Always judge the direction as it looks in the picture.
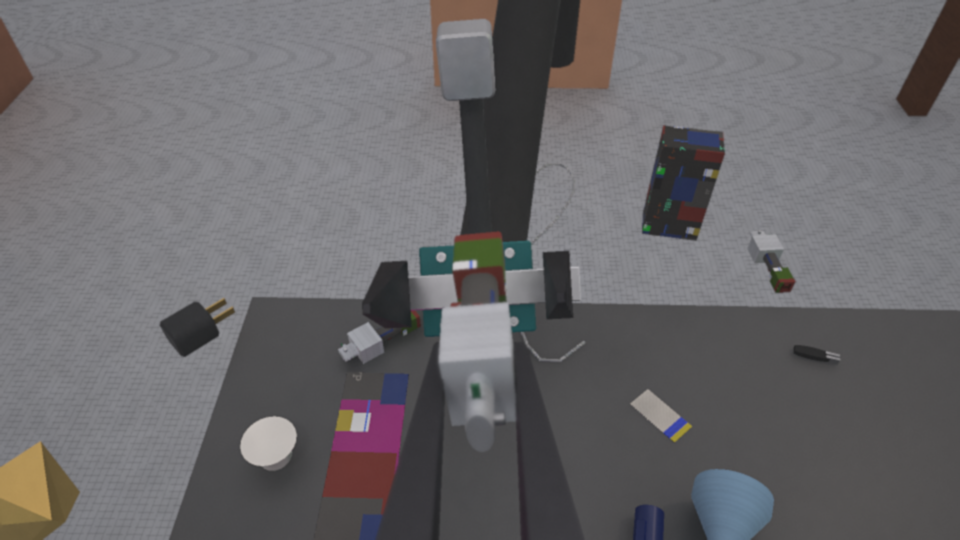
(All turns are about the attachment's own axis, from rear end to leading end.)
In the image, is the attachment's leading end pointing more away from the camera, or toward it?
away
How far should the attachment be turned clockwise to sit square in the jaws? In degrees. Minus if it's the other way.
6
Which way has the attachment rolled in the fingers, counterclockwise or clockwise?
counterclockwise
